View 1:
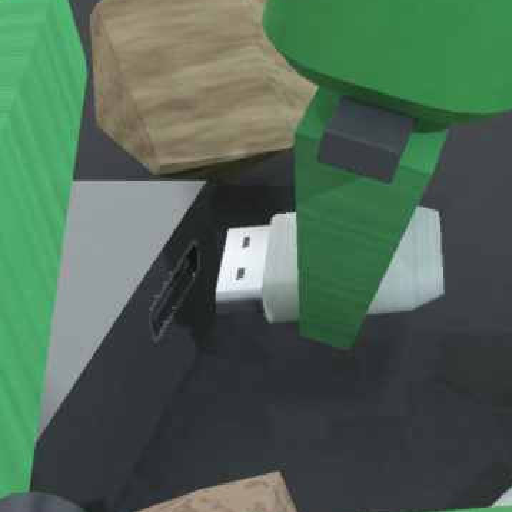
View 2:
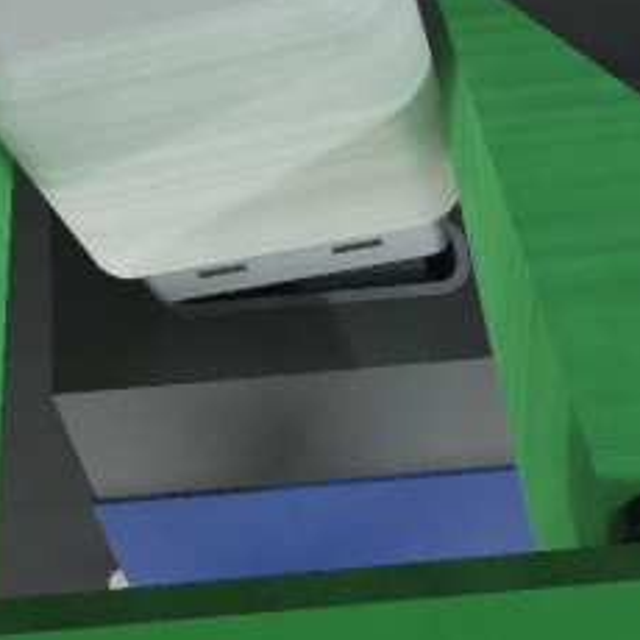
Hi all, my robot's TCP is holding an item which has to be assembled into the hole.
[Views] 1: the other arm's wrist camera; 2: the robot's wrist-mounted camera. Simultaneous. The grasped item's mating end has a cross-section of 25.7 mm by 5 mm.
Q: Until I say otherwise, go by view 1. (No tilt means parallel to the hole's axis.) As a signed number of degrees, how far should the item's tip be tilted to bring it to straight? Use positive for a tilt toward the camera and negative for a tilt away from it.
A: -9°
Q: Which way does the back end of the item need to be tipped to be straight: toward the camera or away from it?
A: The back end needs to be tipped toward the camera.
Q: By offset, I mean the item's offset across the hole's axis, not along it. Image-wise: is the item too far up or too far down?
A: Too far up
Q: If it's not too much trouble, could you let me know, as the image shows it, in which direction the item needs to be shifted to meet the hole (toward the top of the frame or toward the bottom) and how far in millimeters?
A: Toward the bottom of the frame, 3.4 mm
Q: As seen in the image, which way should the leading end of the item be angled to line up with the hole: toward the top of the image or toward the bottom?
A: top
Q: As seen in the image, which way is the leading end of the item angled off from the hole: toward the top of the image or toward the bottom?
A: bottom
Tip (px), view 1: (223, 271)
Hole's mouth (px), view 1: (175, 289)
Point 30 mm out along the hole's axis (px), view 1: (331, 291)
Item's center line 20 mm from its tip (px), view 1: (330, 261)
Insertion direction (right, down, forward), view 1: [-0.98, 0.02, 0.20]
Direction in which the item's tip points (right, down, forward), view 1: [-1.00, 0.09, 0.03]
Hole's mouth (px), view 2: (311, 266)
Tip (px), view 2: (297, 252)
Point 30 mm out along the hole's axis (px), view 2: (302, 87)
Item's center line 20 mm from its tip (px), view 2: (237, 138)
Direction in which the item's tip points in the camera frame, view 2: [0.27, 0.50, 0.82]
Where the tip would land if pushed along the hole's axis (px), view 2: (300, 299)
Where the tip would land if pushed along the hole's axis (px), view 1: (175, 270)
